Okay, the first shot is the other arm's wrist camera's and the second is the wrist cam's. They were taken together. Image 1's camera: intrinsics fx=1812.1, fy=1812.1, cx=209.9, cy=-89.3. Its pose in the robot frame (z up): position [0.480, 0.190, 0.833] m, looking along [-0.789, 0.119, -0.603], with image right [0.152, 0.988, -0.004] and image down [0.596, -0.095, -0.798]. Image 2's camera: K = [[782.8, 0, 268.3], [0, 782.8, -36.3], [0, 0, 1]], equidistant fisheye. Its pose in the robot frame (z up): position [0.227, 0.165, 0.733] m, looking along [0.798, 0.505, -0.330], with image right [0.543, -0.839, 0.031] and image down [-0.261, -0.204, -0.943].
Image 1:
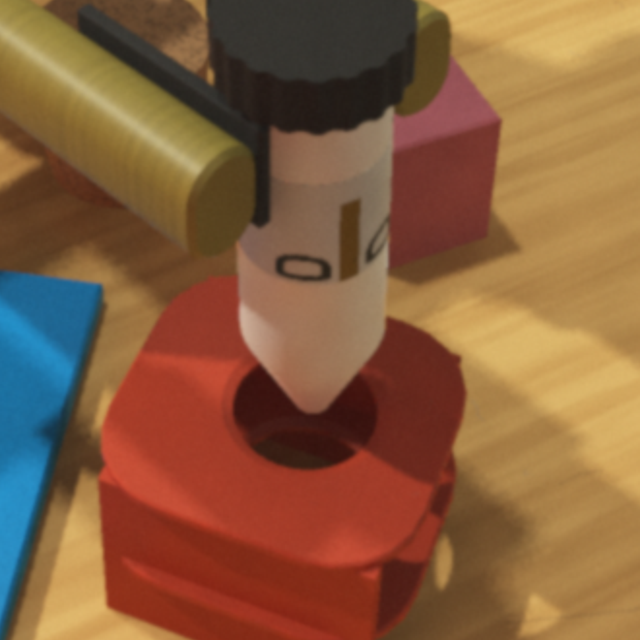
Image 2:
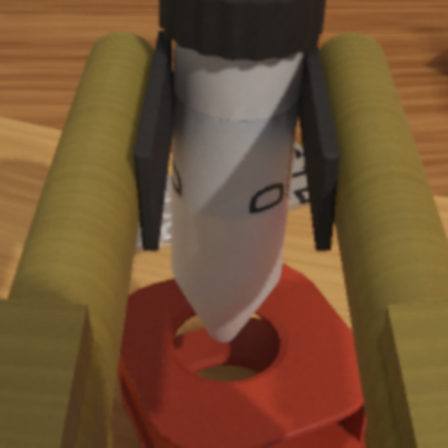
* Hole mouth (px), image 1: (305, 404)
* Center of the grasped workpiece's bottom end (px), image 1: (312, 398)
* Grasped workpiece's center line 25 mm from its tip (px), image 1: (312, 286)
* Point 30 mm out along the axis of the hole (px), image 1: (311, 265)
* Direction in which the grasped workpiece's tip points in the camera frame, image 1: [0.04, 0.78, 0.62]
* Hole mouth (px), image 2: (226, 339)
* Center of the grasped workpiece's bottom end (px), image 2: (222, 332)
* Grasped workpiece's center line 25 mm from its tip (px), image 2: (227, 238)
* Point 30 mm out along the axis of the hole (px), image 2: (226, 223)
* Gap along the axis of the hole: 1.2 mm
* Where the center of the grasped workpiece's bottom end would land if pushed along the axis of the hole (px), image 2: (222, 337)
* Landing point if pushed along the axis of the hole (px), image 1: (312, 404)
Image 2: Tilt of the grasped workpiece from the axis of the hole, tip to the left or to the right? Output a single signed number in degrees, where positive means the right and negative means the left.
-2.3
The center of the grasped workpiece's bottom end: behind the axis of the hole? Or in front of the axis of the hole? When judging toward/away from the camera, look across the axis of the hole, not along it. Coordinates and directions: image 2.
Behind
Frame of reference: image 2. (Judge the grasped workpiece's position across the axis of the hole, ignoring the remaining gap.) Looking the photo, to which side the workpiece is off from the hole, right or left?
Left
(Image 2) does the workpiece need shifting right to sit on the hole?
yes
